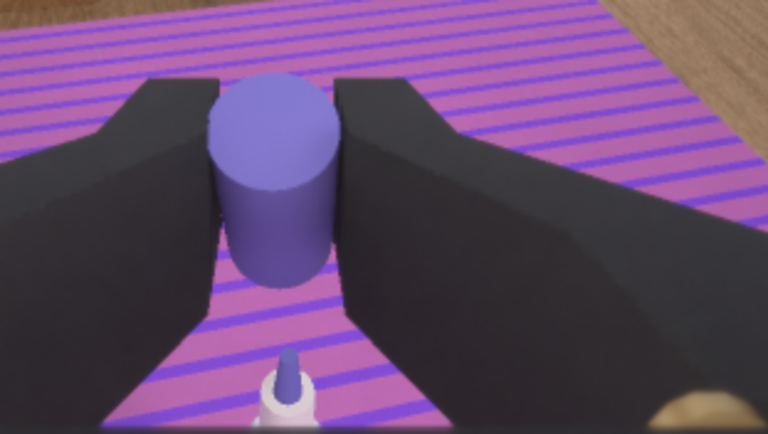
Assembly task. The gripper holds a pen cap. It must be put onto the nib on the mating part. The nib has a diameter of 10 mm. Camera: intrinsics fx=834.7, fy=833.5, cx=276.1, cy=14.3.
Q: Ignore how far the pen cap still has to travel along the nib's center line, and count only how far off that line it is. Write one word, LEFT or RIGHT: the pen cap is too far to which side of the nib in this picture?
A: LEFT
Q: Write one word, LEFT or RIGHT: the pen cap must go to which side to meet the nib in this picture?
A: RIGHT
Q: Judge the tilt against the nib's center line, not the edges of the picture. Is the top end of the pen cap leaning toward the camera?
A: Yes
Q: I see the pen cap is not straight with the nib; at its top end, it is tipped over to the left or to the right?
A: It is tipped to the left.
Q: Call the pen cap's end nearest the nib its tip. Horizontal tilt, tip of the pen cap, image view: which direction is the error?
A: Right
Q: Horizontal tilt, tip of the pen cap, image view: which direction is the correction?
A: Left
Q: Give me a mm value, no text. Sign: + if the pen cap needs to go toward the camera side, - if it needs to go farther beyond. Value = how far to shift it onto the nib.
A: -3.4
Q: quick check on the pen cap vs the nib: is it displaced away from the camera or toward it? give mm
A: toward the camera, 3.4 mm
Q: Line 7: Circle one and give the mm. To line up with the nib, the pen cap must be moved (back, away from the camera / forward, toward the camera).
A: Back, away from the camera, 3.4 mm
